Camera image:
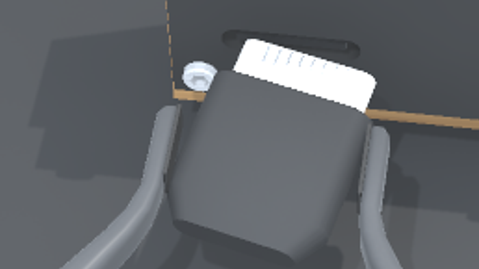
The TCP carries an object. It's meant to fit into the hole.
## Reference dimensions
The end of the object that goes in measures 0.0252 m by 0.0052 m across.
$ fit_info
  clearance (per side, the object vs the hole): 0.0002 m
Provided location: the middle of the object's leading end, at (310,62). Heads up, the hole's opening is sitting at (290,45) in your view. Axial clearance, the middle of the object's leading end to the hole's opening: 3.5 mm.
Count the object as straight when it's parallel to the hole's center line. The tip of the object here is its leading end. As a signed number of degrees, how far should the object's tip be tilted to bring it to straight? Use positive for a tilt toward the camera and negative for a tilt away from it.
-12.7°
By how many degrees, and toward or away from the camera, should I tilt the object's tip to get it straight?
12.7 degrees, away from the camera.
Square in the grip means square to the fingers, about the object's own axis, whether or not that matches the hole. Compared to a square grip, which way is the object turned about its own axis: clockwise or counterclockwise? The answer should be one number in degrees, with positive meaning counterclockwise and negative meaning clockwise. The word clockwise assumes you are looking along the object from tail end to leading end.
1.3
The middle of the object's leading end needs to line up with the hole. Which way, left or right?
left
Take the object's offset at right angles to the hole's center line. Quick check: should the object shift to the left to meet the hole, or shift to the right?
It should shift to the left.
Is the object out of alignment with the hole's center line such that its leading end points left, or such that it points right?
right
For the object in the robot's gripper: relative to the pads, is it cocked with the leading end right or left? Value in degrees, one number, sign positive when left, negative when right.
-13.2
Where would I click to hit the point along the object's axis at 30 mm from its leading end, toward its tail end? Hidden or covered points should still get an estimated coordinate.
(250,202)
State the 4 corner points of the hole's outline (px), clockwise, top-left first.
(222,28), (359,41), (359,62), (223,48)
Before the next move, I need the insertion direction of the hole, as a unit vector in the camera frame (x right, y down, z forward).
[0.14, -0.78, 0.61]
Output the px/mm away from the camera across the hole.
3.6
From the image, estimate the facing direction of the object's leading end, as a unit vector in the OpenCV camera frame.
[0.36, -0.84, 0.41]
